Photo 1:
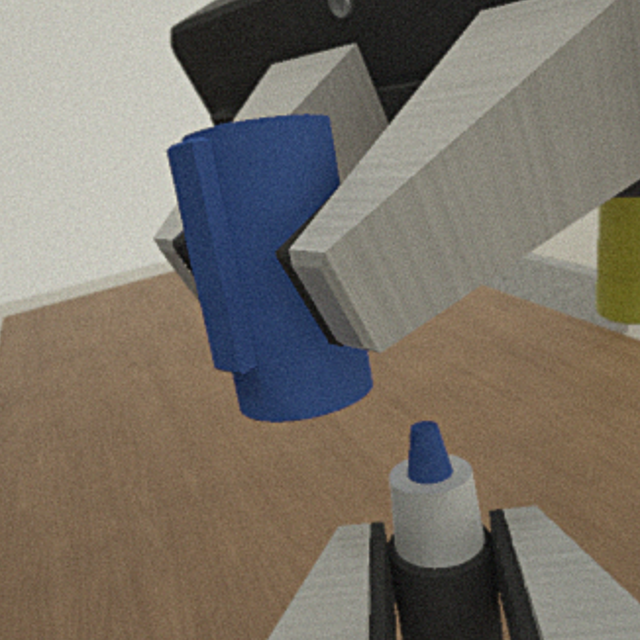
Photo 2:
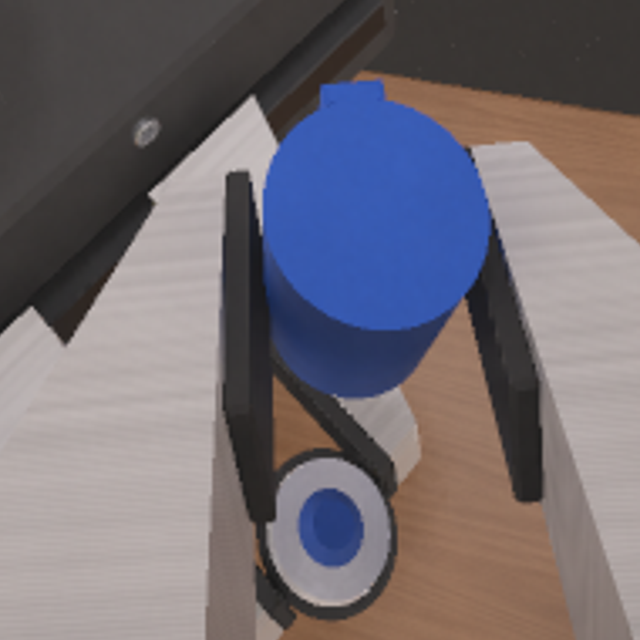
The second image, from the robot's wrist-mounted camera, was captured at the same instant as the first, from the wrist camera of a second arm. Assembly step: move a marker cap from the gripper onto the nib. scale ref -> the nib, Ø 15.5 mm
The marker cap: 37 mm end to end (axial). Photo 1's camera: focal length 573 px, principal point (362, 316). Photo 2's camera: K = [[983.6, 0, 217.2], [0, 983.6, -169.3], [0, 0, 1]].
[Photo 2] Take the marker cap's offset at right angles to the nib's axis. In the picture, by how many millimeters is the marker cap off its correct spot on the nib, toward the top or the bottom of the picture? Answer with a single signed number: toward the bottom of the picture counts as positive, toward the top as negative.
-20.2 mm
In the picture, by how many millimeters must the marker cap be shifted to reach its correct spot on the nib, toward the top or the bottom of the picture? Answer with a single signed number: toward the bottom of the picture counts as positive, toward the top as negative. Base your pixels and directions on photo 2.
+20.2 mm
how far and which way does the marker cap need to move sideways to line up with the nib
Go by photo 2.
2.6 mm left
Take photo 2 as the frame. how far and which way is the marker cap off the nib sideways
2.6 mm right
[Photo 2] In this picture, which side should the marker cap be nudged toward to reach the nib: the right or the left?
It should be nudged toward the left.
